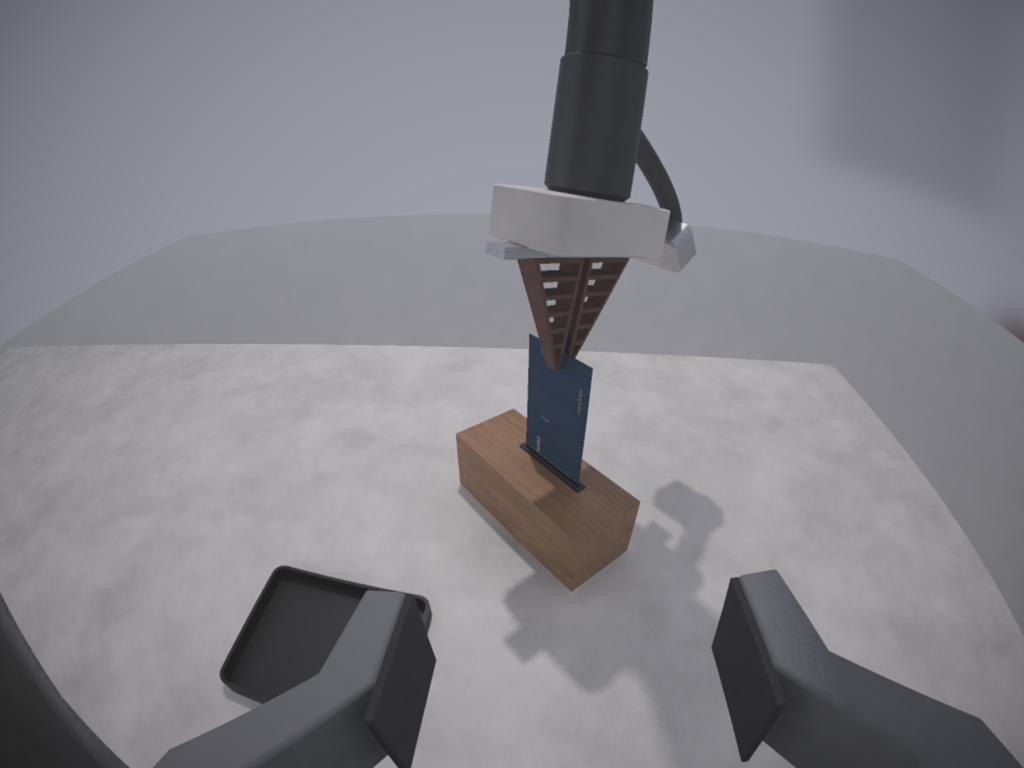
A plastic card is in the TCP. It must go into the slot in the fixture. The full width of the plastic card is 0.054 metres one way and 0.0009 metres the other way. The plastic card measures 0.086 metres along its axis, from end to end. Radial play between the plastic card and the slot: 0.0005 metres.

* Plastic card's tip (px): [551, 461]
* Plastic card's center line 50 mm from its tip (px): [555, 401]
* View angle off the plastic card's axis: 48.8°
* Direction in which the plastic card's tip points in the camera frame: [-0.01, 0.85, 0.53]
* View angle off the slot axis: 48.4°
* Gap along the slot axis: 0.30 cm
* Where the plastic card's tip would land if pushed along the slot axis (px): [551, 464]

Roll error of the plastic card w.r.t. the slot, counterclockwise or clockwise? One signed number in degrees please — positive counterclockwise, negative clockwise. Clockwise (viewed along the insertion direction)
0.0
